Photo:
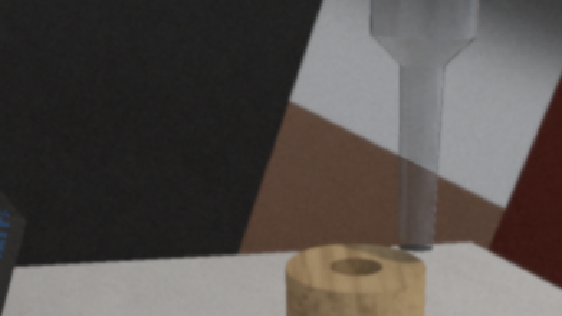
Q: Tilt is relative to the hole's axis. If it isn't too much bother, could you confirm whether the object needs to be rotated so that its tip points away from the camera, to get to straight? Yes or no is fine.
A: Yes
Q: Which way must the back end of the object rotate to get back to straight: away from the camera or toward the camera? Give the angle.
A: Toward the camera, 6°
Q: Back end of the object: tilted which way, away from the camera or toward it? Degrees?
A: Away from the camera, 6°
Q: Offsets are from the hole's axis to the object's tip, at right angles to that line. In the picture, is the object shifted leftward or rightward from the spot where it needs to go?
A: It's shifted rightward.
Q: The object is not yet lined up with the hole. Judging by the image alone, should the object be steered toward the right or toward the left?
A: Toward the left
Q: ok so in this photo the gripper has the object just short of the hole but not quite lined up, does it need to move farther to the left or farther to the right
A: farther to the left
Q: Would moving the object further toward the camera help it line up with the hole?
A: Yes
